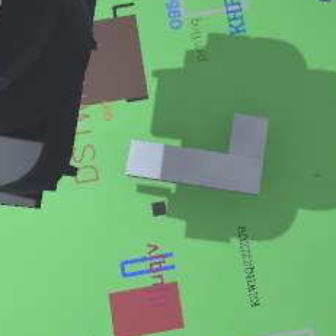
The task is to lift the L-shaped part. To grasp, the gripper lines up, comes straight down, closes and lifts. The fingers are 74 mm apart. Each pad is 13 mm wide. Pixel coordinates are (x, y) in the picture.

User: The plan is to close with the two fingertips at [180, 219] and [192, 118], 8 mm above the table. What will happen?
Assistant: It's held firmly, and lifts cleanly.
